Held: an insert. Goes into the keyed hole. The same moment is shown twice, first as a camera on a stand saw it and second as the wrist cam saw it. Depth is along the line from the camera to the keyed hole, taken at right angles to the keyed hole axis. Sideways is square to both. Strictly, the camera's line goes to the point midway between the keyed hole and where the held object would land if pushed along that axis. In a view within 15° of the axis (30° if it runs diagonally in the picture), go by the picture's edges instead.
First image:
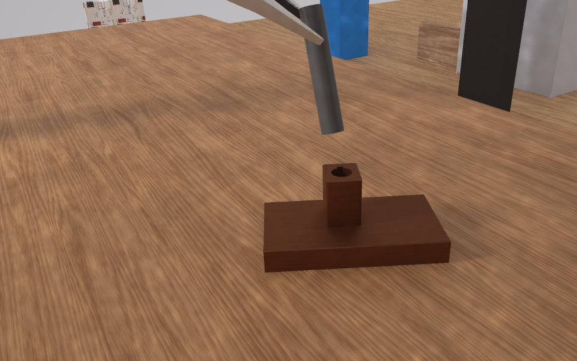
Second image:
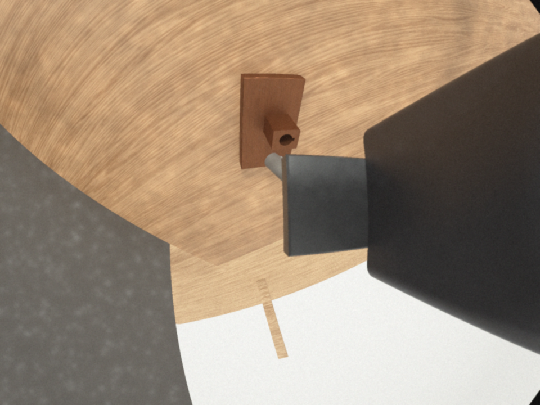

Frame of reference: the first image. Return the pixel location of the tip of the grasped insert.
(332, 132)
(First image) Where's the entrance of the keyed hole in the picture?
(341, 172)
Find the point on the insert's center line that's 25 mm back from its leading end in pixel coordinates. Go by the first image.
(326, 93)
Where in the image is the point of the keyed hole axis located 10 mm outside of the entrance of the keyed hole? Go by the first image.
(341, 159)
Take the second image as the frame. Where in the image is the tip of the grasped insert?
(271, 160)
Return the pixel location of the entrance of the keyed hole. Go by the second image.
(285, 139)
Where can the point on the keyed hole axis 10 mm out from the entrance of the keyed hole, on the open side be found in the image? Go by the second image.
(289, 145)
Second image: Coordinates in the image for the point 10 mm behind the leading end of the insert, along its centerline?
(278, 165)
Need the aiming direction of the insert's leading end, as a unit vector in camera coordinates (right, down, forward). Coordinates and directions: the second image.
[-0.51, -0.60, 0.61]
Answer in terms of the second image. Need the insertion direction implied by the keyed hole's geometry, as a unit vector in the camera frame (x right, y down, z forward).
[-0.25, -0.76, 0.59]
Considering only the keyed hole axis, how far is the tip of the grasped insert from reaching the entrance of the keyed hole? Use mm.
43 mm
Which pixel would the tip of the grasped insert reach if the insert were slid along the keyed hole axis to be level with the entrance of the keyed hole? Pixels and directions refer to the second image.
(260, 134)
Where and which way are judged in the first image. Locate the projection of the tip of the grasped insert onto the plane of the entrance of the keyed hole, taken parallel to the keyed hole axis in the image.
(333, 191)
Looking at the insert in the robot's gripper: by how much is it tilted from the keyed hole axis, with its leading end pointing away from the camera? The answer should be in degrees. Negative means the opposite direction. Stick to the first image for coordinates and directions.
-15
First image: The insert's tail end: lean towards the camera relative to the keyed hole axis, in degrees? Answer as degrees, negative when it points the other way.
-15
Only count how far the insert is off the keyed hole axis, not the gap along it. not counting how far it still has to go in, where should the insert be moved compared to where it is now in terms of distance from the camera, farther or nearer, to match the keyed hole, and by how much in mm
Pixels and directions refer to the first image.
farther, 31 mm
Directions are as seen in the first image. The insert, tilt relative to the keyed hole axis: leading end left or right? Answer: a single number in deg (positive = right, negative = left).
10
